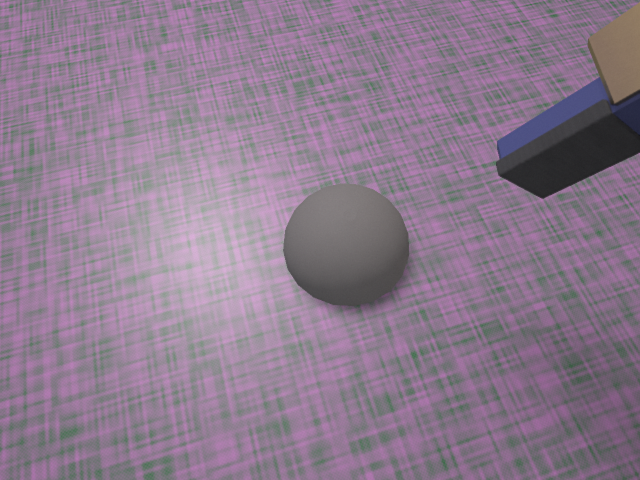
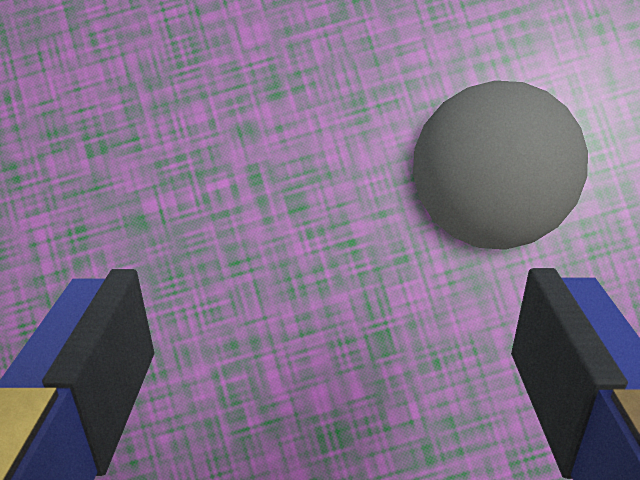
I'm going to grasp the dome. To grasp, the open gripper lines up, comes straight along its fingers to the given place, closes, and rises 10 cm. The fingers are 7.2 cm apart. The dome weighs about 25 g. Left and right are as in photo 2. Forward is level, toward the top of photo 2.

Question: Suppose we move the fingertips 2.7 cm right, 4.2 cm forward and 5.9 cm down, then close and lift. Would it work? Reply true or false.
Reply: false

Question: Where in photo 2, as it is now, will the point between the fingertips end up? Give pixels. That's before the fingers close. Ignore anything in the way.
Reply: [420, 165]

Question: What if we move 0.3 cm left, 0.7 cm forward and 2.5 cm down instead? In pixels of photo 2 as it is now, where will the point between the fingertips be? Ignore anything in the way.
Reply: [318, 278]

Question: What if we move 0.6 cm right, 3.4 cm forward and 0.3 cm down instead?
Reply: [358, 143]

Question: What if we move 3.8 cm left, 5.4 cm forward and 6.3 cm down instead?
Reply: [210, 131]
